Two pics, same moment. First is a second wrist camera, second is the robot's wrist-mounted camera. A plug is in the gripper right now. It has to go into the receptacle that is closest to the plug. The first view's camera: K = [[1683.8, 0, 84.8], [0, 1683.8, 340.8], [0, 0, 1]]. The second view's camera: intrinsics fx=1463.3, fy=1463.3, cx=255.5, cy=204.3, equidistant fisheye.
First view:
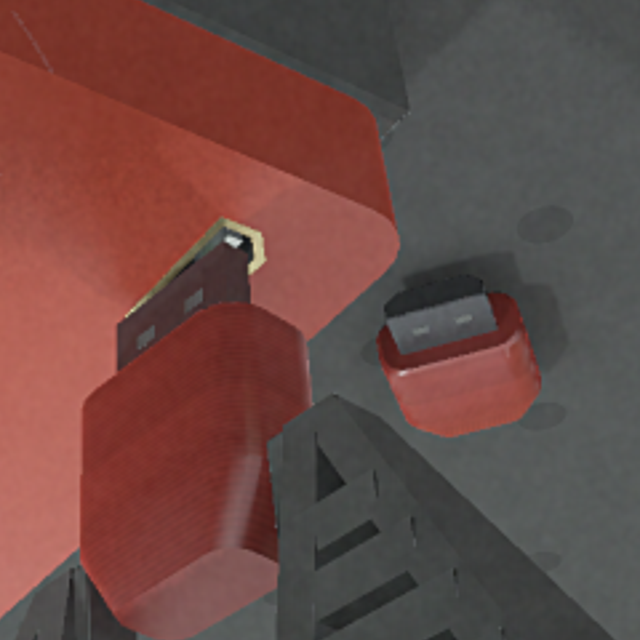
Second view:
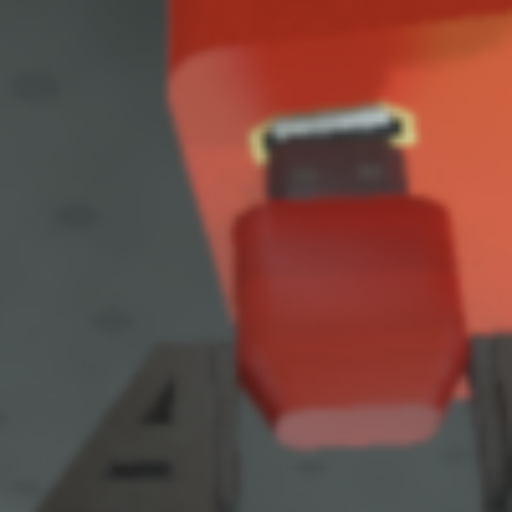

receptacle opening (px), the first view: (199, 282)
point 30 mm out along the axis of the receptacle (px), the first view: (227, 583)
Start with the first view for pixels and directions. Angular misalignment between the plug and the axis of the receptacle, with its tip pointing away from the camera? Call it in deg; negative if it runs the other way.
+1
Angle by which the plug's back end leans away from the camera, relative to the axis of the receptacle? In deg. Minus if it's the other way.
-1
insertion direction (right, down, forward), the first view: [-0.03, -0.78, 0.62]
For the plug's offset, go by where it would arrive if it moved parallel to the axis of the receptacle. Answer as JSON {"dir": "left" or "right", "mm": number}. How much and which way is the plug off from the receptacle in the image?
{"dir": "left", "mm": 1.0}
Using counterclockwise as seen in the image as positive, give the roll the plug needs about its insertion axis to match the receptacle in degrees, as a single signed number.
8
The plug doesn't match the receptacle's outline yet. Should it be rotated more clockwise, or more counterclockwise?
It should be rotated more counterclockwise.
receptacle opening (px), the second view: (331, 130)
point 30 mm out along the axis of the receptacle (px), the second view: (353, 393)
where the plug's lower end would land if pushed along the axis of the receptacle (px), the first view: (187, 277)
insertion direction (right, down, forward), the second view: [-0.03, -0.79, 0.62]
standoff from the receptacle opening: 1.6 mm
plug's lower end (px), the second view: (333, 152)
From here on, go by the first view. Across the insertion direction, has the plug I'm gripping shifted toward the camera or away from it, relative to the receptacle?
It has shifted toward the camera.
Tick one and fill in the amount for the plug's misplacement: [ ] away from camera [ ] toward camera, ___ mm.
Toward camera, 0.8 mm
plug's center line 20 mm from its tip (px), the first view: (195, 483)
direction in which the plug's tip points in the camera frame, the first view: [0.01, -0.77, 0.64]
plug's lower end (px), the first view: (188, 292)
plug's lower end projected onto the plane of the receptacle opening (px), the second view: (332, 139)
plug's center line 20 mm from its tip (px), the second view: (349, 326)
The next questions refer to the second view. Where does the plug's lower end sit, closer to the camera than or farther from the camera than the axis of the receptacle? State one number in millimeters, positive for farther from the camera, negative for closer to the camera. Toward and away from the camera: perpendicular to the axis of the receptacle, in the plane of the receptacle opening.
+1.3
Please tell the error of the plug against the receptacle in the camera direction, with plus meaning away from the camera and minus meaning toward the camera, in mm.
+1.3 mm
